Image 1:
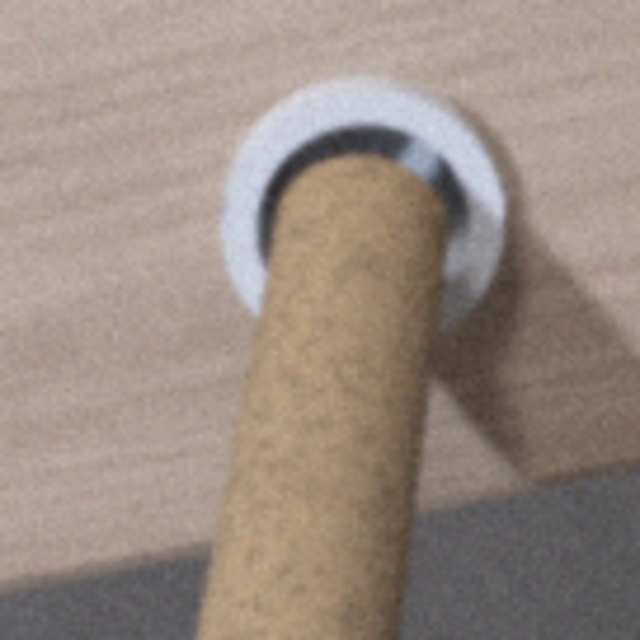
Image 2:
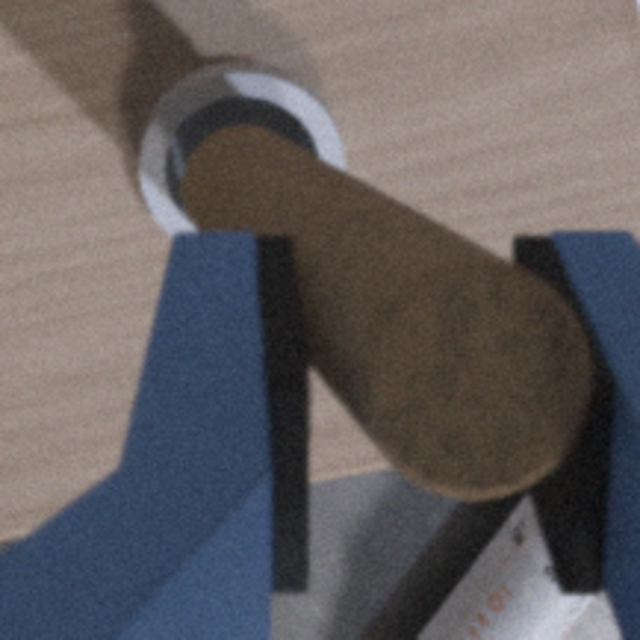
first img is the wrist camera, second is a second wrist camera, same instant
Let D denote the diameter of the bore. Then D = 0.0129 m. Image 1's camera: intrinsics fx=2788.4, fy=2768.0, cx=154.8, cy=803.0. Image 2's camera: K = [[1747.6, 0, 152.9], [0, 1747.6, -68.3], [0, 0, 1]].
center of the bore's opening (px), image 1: (362, 228)
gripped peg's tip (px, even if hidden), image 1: (363, 223)
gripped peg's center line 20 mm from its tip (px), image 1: (329, 442)
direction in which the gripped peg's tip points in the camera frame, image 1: [0.14, -0.74, 0.66]
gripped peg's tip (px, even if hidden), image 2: (243, 187)
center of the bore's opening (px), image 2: (242, 169)
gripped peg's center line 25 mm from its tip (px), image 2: (296, 231)
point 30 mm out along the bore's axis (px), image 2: (253, 350)
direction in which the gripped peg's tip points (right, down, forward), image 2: [-0.09, 0.03, 1.00]
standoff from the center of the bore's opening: 1.6 mm
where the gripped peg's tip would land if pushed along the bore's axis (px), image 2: (242, 179)
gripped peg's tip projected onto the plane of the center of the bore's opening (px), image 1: (362, 214)

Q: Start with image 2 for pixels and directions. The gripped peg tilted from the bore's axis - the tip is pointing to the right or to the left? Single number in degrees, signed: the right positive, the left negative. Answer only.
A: -8

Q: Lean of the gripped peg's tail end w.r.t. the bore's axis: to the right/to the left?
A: right

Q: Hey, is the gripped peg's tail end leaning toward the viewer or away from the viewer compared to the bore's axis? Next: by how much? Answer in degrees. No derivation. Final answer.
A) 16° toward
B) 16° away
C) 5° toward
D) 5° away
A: A

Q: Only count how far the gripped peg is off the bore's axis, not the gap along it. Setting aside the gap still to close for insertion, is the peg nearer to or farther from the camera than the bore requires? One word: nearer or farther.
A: farther

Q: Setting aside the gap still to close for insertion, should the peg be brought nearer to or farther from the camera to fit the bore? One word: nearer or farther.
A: nearer
